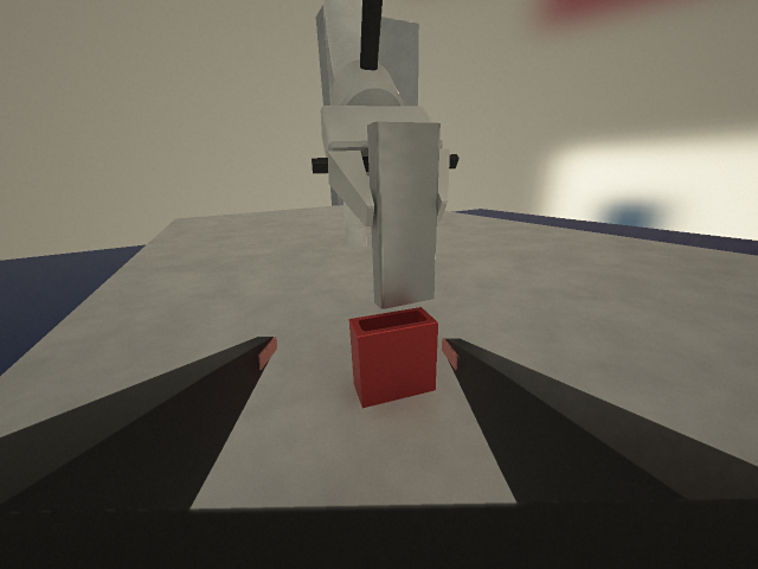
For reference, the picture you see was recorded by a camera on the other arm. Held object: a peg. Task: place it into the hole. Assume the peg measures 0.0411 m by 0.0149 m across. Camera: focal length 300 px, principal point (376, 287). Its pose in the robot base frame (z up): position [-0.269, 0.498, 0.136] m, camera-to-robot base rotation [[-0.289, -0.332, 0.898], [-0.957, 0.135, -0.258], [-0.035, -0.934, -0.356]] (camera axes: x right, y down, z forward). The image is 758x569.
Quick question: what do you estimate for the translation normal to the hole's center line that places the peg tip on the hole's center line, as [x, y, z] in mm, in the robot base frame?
[-22.1, 16.7, 0.0]
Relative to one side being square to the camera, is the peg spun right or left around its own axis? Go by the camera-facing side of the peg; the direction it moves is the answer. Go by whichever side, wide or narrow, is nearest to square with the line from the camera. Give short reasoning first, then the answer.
Across its tip, its midline runs from (377, 305) to (430, 295)
Square to the camera, that would run from (375, 300) to (434, 300)
So it's rolled about 27° right
Answer: Right
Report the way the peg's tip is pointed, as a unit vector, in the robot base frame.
[0.00, 0.00, -1.00]
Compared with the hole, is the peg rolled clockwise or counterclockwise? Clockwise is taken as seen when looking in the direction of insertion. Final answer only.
Counterclockwise
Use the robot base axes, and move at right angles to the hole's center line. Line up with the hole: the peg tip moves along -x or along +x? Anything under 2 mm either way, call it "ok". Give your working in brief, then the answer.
Move right ≈ -7.9 mm, along [-0.35, -0.94, 0.00]
Move farther from the camera ≈ -26.6 mm, along [0.94, -0.35, 0.00]
x: -7.9 × -0.35 + -26.6 × 0.94 = -22.2 mm
Answer: -x
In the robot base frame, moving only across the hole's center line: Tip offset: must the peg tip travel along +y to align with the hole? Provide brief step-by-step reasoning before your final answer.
Move right ≈ -7.9 mm, along [-0.35, -0.94, 0.00]
Move farther from the camera ≈ -26.6 mm, along [0.94, -0.35, 0.00]
y: -7.9 × -0.94 + -26.6 × -0.35 = 16.7 mm
Answer: Yes
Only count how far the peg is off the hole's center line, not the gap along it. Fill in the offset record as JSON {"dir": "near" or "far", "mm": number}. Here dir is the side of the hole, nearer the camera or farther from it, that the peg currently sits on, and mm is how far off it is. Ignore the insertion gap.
{"dir": "far", "mm": 26.6}
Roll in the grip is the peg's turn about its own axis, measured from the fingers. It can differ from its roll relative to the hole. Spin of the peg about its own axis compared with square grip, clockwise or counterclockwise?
Counterclockwise
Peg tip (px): (404, 300)
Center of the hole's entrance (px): (392, 320)
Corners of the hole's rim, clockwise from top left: (357, 320), (418, 310), (428, 320), (363, 331)
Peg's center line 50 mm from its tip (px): (404, 227)
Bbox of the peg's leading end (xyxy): [373, 291, 435, 309]
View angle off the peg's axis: 67°
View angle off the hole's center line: 63°
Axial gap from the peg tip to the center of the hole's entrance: 2.1 mm
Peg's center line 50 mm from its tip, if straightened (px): (404, 227)
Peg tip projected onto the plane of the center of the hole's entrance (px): (404, 302)
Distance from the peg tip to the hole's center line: 27.7 mm
